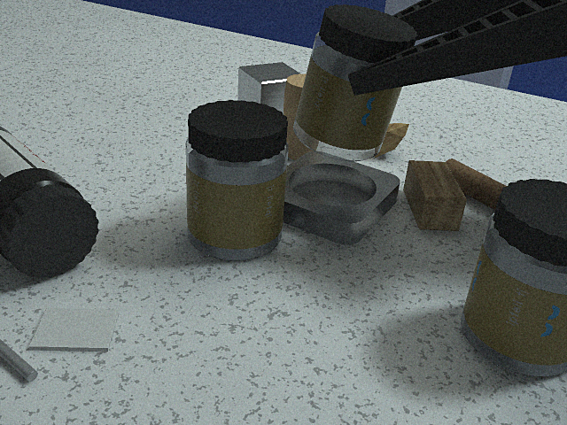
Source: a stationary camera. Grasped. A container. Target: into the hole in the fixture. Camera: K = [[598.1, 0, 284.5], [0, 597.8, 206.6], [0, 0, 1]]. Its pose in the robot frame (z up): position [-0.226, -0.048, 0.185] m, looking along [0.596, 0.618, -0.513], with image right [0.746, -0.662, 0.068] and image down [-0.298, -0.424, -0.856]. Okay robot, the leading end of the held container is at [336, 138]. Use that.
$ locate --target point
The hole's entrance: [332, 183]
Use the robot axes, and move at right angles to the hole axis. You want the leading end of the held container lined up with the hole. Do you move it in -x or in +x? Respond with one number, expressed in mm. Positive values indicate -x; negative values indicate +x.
-1
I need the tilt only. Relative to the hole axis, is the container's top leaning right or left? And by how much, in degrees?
right, 9 deg
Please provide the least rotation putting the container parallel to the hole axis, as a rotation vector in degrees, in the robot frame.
[-9, -3, 0]
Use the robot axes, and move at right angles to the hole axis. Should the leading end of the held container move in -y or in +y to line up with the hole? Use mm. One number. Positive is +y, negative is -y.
-1
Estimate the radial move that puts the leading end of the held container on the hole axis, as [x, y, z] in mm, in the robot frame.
[0.8, -0.8, 0.0]
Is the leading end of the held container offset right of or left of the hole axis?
left
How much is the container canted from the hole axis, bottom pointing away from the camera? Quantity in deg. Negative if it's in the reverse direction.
4
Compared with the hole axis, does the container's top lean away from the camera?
no
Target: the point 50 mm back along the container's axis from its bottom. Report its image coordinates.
[360, 57]
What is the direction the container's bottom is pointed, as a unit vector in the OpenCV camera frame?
[-0.21, 0.80, 0.57]
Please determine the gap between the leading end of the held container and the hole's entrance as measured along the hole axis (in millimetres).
29 mm
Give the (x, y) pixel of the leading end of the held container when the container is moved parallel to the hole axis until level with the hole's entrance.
[330, 183]
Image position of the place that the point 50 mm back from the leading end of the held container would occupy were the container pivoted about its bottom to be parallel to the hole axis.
[346, 53]
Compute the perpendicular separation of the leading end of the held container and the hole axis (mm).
1 mm
